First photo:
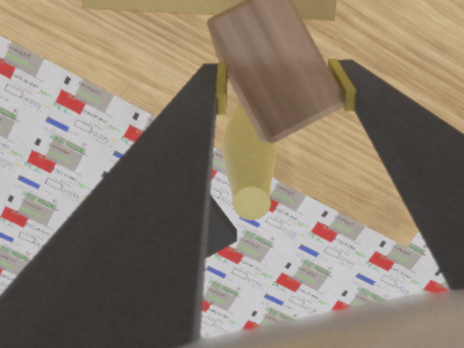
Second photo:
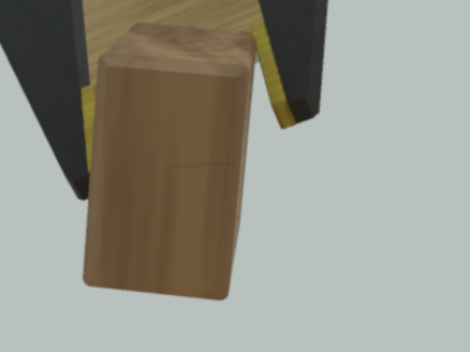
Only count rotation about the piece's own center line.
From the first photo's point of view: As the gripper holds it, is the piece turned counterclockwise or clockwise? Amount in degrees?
26° counterclockwise

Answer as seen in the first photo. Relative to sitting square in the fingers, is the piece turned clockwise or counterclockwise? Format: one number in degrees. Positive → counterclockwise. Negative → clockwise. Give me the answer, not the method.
26

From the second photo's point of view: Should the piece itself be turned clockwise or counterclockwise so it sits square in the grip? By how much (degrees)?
26° counterclockwise

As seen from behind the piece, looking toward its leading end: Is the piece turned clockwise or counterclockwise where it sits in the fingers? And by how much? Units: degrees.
26° counterclockwise
